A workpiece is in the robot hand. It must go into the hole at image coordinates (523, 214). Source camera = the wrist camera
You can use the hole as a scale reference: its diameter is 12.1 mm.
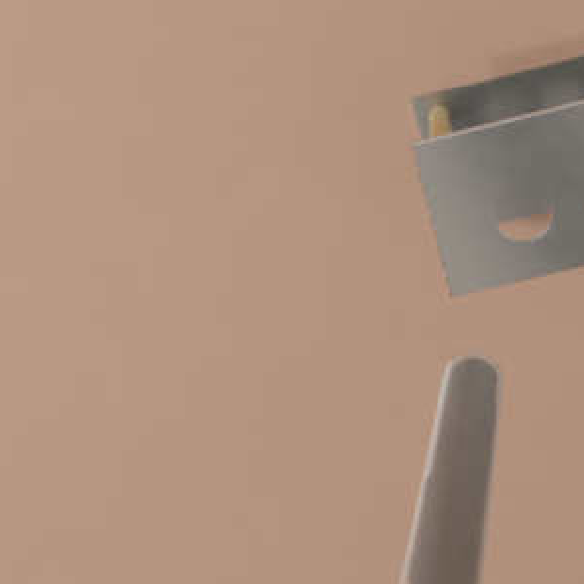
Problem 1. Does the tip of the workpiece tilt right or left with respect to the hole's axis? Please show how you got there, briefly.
Tip at [474, 376]
50 mm back along its center line: [443, 575]
If it were straight, that would be at [493, 576]
The difference has a component of 49.6 px left
At about 9.33 px/mm, that's 49.6 / 9.33 = 5.3 mm
Its back end leans asin(5.3 / 50) = 6° that way, so its tip points right
Answer: right
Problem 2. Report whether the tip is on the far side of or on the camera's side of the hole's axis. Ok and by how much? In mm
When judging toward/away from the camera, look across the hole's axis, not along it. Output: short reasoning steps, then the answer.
Tip at [474, 376], hole at [523, 214]
Gap along the axis ≈ 86.4 mm
Pushed straight in, it lands at [457, 198]
Its miss has a component of 26.7 px towards the camera
Scale that way ≈ 4.62 px/mm
Offset = 26.7 / 4.62 = 5.8 mm
Answer: camera's side, 5.8 mm
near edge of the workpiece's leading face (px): [469, 351]
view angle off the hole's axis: 18°
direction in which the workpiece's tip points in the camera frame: [0.17, -0.23, 0.96]
